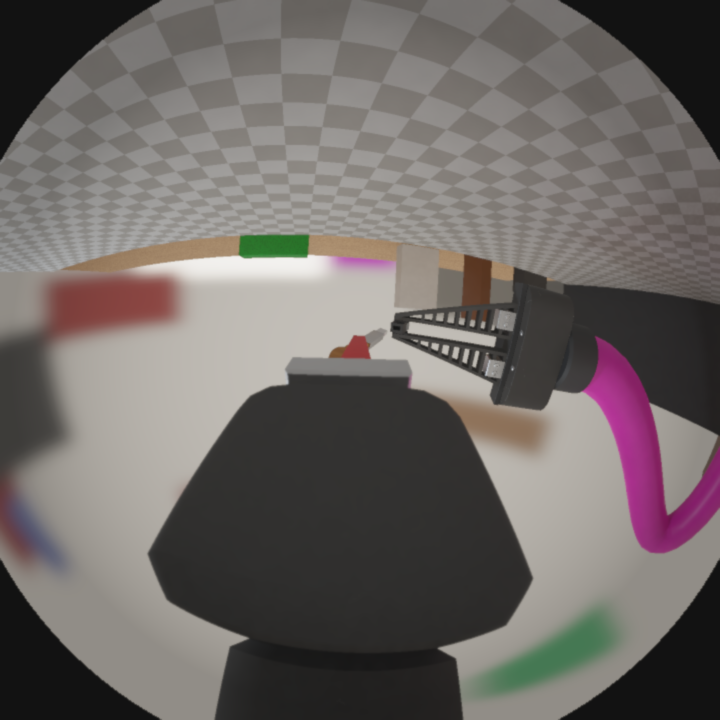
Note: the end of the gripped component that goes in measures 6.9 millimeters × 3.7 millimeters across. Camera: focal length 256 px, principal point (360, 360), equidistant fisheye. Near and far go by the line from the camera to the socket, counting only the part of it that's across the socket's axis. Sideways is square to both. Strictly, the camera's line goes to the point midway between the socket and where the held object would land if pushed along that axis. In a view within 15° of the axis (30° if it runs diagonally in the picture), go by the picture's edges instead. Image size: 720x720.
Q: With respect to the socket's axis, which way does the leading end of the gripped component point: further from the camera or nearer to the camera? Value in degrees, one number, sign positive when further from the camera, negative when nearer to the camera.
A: -2
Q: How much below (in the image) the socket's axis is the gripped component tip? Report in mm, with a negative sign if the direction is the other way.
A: -3.4
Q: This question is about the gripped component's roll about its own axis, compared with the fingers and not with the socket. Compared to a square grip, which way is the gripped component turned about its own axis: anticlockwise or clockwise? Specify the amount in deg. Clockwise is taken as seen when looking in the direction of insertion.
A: Unclear from this view: probably between 26 deg clockwise and 8 deg anticlockwise. A closer look or another angle would help.
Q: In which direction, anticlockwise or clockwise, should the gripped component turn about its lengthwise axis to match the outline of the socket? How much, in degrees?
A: Unclear from this view: somewhere between 17 deg clockwise and 17 deg anticlockwise. A closer look or another angle would help.
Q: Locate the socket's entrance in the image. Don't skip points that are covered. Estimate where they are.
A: (396, 328)
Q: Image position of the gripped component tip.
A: (383, 330)
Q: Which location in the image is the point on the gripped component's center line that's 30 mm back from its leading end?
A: (369, 341)
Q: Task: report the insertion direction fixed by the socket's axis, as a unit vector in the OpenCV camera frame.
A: [0.43, -0.29, 0.85]
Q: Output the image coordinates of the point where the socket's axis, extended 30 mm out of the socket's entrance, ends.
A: (385, 334)
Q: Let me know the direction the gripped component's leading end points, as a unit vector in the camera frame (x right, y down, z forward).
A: [0.43, -0.34, 0.83]
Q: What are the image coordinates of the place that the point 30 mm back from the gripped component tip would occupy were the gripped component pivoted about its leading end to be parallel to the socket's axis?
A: (369, 338)
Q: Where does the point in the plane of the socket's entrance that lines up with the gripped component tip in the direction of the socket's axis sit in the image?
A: (393, 325)
